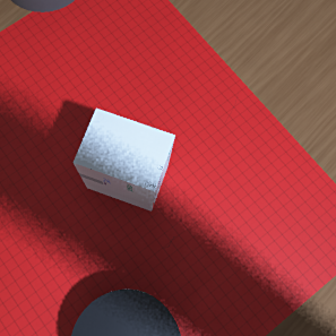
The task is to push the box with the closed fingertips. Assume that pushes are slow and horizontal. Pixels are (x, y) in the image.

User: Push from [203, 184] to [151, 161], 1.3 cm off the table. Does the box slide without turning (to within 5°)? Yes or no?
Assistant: No
